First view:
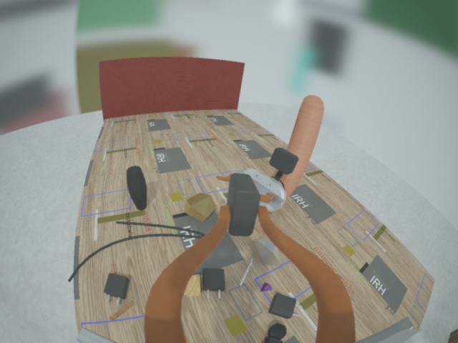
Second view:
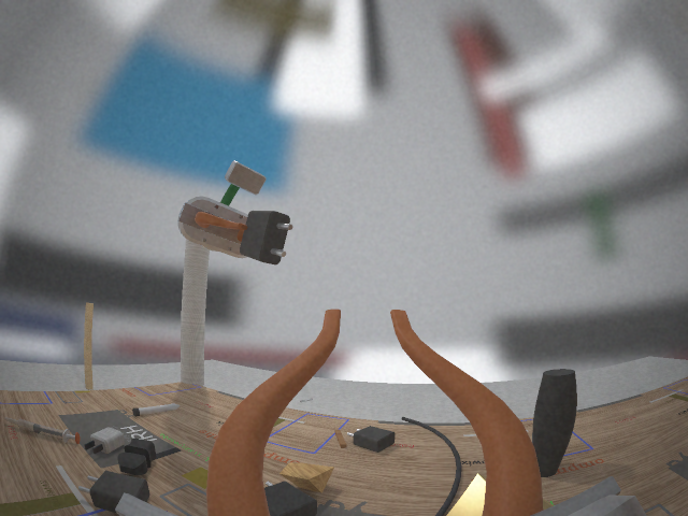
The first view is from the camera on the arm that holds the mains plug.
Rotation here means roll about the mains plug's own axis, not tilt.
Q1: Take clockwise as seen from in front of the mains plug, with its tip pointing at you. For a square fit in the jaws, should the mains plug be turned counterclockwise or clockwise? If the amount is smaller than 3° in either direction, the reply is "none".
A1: clockwise
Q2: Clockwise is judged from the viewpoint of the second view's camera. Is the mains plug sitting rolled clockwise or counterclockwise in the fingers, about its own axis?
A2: counterclockwise
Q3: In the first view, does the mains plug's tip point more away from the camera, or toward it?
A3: away
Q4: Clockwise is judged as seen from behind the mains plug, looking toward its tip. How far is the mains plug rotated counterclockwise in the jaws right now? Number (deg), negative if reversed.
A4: -6
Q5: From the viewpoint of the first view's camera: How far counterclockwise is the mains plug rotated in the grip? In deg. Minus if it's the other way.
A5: -6
